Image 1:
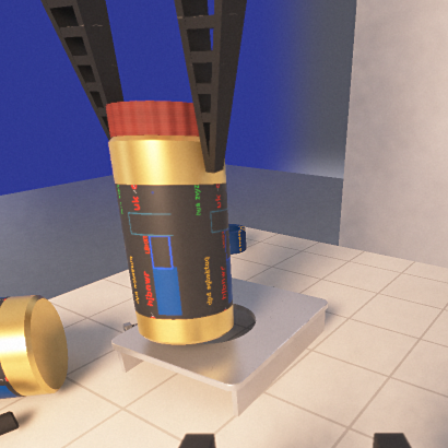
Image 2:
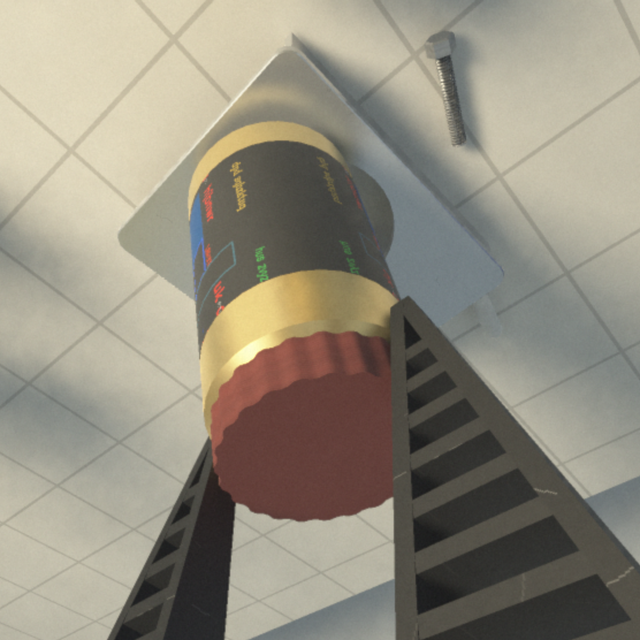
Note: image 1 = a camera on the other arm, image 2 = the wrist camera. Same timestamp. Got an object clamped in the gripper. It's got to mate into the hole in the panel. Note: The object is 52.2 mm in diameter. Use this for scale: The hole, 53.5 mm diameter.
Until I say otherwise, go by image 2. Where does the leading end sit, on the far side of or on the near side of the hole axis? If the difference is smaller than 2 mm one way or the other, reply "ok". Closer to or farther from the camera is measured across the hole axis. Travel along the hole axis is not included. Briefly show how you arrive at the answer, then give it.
Image 2: leading end at (270, 199), hole at (314, 233)
Image 1: leading end at (187, 328), hole at (211, 321)
Let g be the gap along the axis, d the offset away from image 2's camera, and s the offset to the right in image 2
s ≈ -14.5 mm
In image 2 it looks -11.0 mm out along the axis: 0.51 g + 0.86 d + 0.05 s = -11.0
In image 1 it looks -2.8 mm out along the axis: 0.89 g + 0.03 d + 0.46 s = -2.8
Solving: g = 4.8 mm, d = -14.8 mm
Final answer: near side
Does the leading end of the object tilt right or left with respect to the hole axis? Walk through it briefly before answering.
Leading end at (270, 199)
50 mm back along its center line: (292, 296)
If it were straight, that would be at (265, 291)
The difference has a component of 27.1 px right
At about 3.74 px/mm, that's 27.1 / 3.74 = 7.2 mm
Its back end leans asin(7.2 / 50) = 8° that way, so its leading end points left
Final answer: left
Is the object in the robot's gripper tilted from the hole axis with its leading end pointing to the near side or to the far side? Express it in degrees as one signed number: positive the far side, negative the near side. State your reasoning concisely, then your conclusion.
If it were straight, the object would be seen about 28° from end-on
It's seen about 31° from end-on
Its back end leans 31 - 28 = 3° to the far side, so its leading end points to the near side
Final answer: -3
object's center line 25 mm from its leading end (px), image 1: (182, 284)
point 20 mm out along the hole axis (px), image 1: (208, 290)
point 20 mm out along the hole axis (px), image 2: (315, 266)
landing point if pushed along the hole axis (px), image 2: (270, 192)
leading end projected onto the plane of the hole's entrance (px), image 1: (188, 335)
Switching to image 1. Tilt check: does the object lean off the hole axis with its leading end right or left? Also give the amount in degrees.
2° left
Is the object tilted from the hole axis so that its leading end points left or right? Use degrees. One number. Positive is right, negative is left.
-2
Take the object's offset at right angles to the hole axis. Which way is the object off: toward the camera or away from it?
Toward the camera, 15.1 mm.
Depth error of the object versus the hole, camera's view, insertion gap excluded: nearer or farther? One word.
nearer
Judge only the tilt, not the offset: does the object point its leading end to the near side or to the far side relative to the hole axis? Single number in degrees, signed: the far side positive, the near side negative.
-8
